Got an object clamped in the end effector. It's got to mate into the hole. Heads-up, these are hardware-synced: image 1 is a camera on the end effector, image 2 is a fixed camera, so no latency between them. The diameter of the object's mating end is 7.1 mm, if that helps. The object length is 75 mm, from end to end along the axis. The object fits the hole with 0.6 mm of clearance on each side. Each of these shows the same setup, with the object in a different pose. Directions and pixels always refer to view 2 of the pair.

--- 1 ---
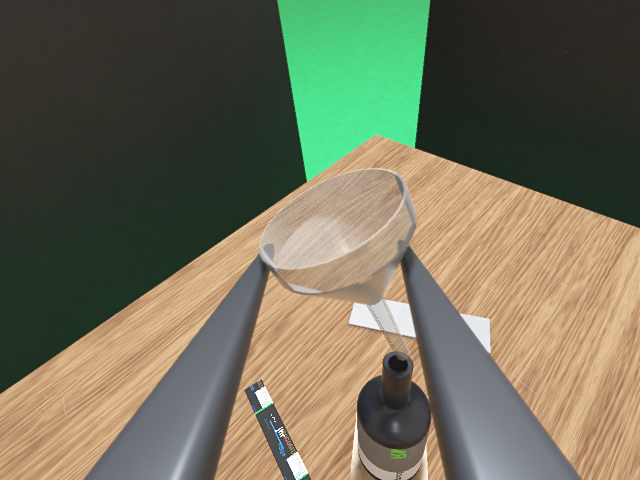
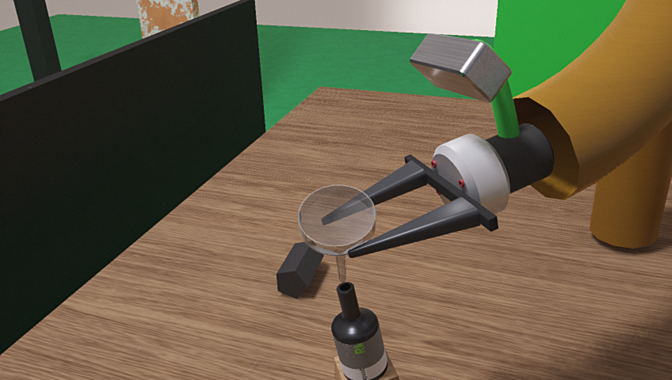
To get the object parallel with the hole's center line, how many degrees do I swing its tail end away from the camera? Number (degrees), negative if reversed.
21
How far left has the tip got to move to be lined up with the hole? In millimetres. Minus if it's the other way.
0
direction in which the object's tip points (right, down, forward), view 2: [0.06, 0.65, 0.76]

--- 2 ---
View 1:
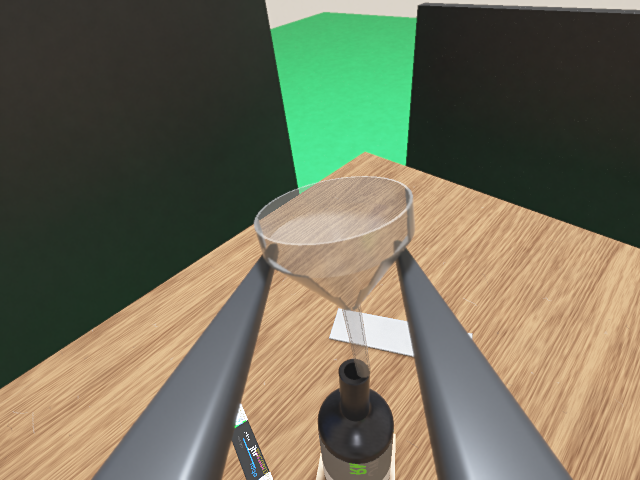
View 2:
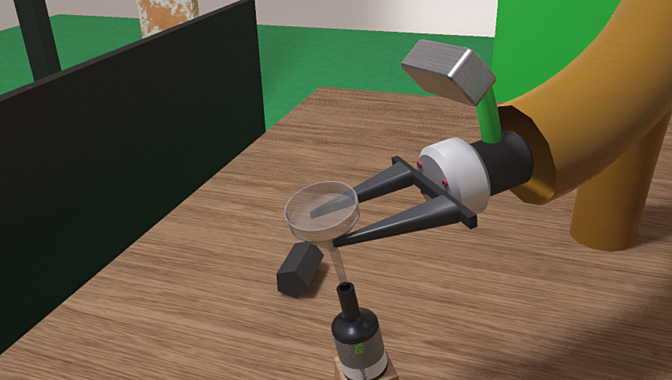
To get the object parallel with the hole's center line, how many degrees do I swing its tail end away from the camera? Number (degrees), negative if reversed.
8
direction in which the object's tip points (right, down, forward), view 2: [0.21, 0.77, 0.61]

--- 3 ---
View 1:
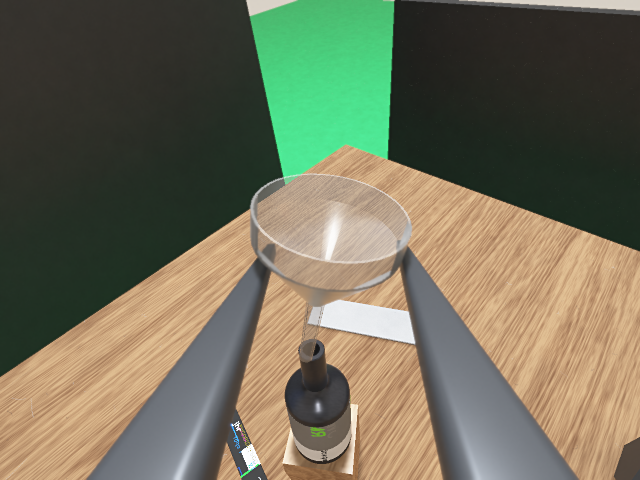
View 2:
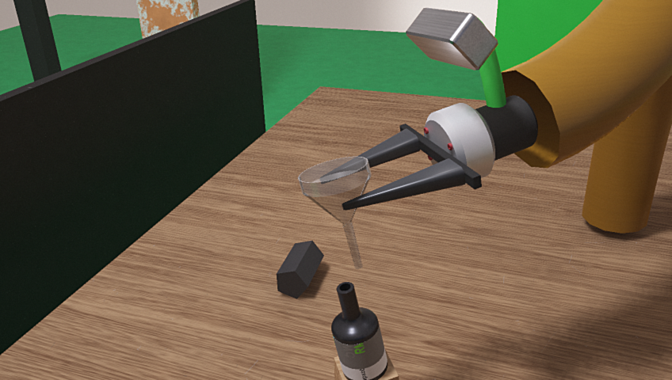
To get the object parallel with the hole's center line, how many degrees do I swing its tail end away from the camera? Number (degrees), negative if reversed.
-12
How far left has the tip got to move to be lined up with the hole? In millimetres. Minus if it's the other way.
13
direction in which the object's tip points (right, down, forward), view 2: [0.25, 0.92, 0.30]

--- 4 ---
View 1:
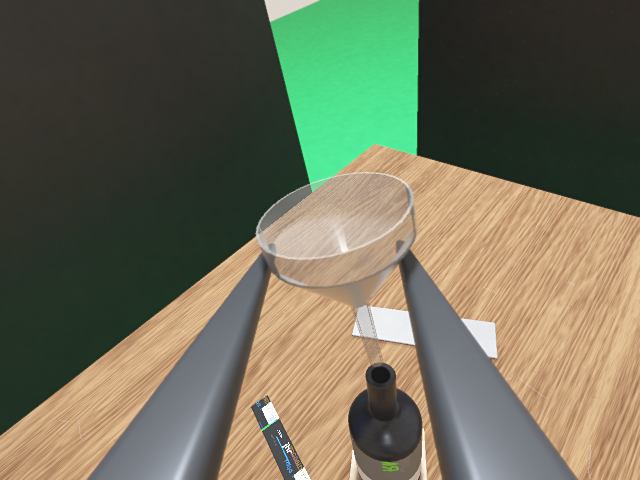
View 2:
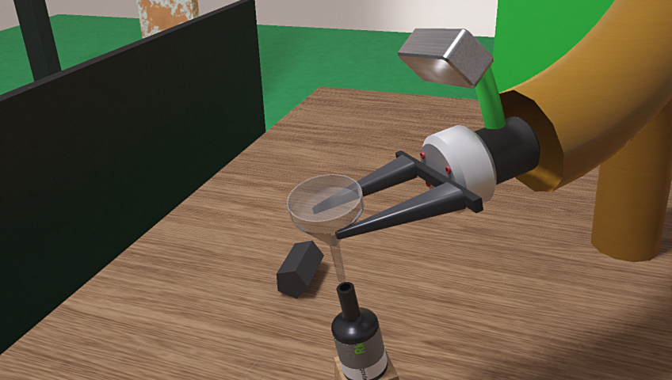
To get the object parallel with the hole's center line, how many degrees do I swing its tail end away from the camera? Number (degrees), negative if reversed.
7
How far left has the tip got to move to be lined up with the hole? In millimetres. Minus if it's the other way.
-1
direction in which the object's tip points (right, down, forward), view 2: [0.16, 0.79, 0.59]

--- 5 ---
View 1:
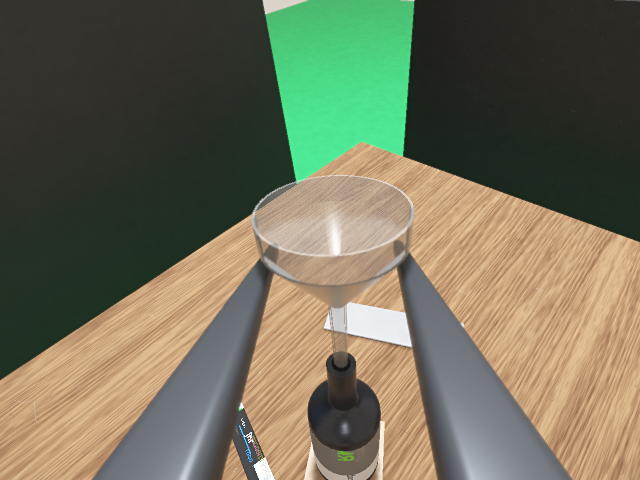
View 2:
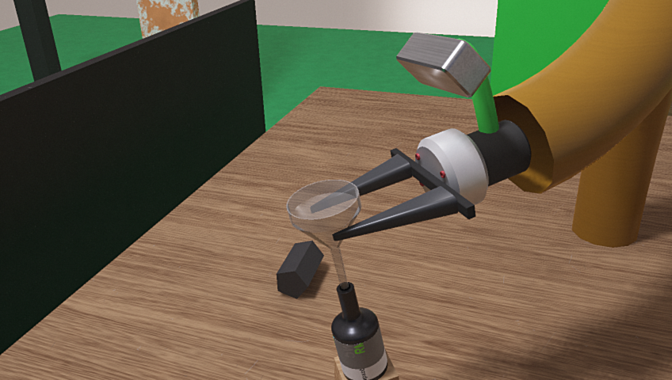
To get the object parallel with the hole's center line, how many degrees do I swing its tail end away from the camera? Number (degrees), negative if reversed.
0
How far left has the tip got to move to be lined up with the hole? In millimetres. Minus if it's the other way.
0
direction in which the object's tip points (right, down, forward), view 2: [0.20, 0.85, 0.49]

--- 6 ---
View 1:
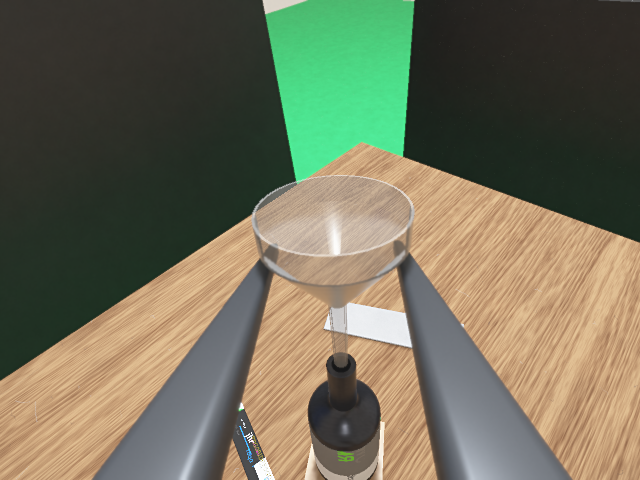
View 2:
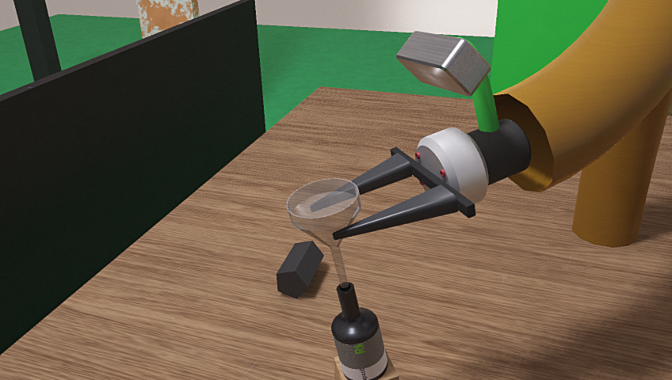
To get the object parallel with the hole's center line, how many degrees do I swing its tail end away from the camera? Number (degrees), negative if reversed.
0
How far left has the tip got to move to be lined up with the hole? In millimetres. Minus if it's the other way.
0
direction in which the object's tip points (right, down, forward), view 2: [0.21, 0.85, 0.49]
